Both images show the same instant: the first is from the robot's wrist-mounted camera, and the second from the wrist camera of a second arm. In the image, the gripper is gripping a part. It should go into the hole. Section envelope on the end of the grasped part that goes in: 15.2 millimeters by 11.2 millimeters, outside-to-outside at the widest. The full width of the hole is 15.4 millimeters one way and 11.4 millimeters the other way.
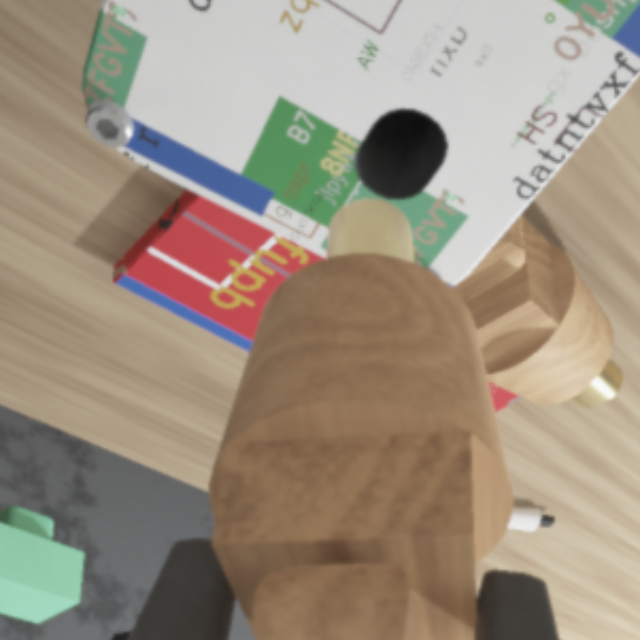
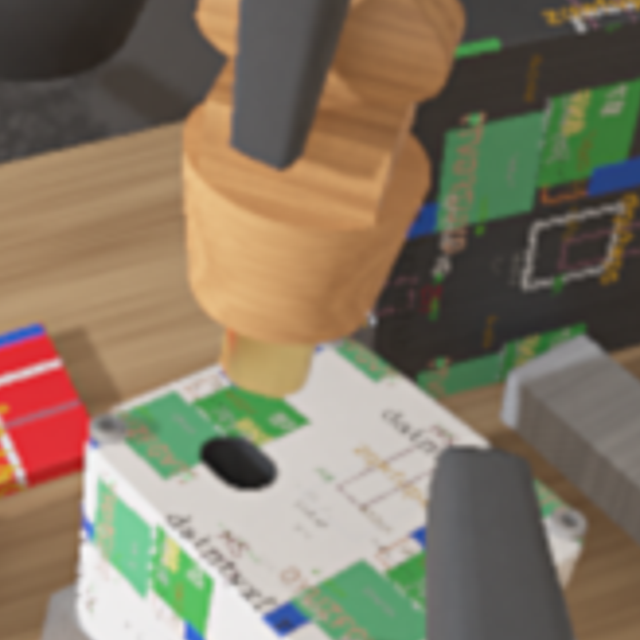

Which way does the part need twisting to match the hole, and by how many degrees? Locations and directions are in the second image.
Clockwise, 34°
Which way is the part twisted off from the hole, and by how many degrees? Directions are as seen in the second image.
Counterclockwise, 34°
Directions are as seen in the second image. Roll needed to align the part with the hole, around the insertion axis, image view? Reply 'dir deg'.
cw 34
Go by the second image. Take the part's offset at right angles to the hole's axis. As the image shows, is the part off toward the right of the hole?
Yes
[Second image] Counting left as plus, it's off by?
-1.8 mm
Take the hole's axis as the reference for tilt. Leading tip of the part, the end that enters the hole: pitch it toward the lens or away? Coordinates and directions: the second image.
Toward the lens
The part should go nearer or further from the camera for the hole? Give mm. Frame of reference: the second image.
Nearer, 1.3 mm.
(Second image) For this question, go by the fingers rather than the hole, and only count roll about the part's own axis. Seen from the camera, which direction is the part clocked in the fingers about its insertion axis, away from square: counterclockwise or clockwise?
counterclockwise
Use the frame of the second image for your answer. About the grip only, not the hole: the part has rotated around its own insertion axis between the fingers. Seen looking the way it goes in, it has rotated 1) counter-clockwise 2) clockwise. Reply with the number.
1
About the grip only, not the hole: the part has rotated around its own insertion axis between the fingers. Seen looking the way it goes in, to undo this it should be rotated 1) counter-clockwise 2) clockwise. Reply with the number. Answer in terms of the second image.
2
